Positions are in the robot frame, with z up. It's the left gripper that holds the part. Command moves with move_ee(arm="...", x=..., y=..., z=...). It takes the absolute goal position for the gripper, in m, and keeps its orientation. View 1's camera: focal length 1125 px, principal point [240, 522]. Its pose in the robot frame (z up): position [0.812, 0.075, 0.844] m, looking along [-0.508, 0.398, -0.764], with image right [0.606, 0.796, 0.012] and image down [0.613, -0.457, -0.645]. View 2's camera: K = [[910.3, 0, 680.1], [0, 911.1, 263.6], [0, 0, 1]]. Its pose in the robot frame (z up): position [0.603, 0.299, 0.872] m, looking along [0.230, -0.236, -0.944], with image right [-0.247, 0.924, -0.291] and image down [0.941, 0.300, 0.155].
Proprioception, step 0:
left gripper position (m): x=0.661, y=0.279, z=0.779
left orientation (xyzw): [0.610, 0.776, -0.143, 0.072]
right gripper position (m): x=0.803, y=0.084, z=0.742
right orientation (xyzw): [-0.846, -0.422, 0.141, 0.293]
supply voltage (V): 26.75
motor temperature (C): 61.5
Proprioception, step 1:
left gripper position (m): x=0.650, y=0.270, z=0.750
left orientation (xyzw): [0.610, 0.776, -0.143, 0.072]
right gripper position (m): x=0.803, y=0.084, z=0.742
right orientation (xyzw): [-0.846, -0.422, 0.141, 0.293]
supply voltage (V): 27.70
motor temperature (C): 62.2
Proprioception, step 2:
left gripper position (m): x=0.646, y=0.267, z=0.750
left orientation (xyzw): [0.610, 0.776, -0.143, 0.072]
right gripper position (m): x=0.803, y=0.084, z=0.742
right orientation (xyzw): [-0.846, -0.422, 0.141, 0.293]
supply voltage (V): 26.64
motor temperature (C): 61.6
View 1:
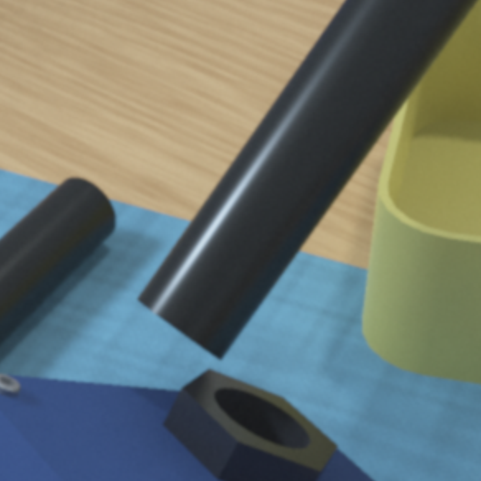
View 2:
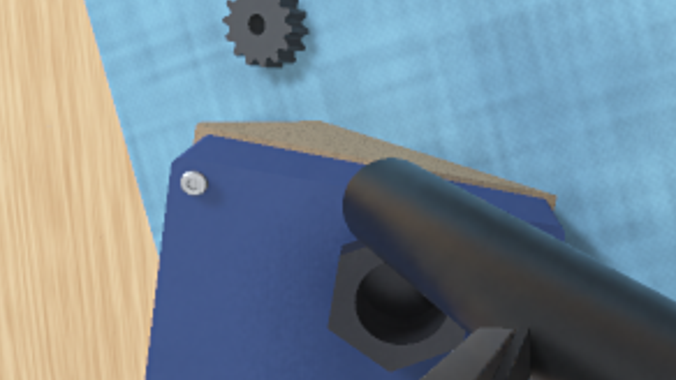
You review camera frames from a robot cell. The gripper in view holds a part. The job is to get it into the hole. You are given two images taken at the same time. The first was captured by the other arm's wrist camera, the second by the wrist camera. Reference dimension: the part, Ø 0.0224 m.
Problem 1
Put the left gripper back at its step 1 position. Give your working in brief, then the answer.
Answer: Now at x=0.646, y=0.267, z=0.750
Move by x=0.004, y=0.003, z=0.000
x: 0.646 + 0.004 = 0.650
y: 0.267 + 0.003 = 0.270
z: 0.750 + 0.000 = 0.750
So: move_ee(arm="left", x=0.650, y=0.270, z=0.750)
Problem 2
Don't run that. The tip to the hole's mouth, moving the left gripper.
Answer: move_ee(arm="left", x=0.672, y=0.270, z=0.742)
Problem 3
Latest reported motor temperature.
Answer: 61.6 C
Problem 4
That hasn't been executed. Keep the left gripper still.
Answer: move_ee(arm="left", x=0.646, y=0.267, z=0.750)
